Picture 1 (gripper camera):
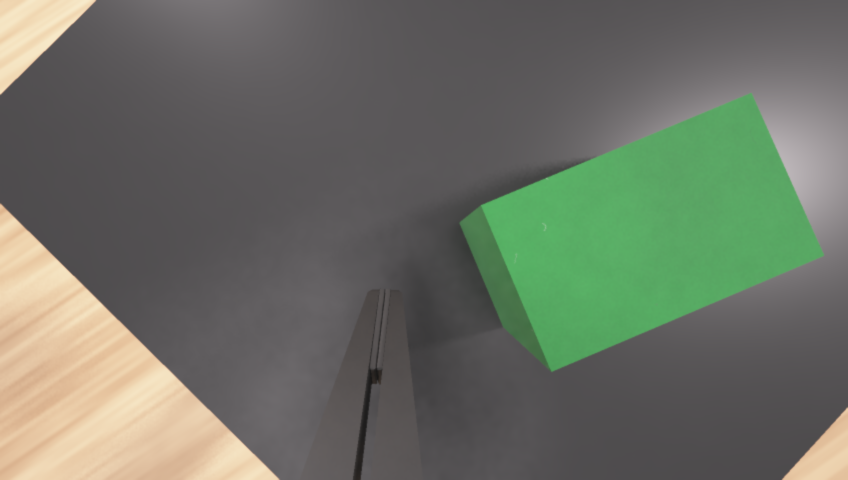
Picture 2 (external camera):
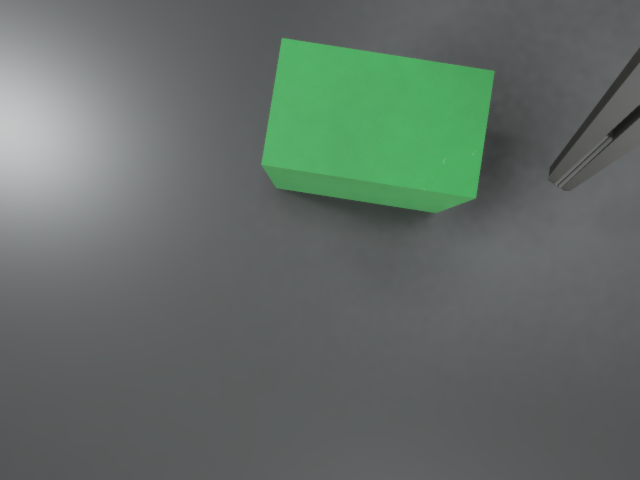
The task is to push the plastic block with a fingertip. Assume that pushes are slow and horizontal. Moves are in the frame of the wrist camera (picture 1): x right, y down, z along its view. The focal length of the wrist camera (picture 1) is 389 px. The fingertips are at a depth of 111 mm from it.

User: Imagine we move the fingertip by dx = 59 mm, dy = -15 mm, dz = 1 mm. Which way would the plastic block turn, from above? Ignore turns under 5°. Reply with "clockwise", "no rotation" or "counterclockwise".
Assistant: no rotation
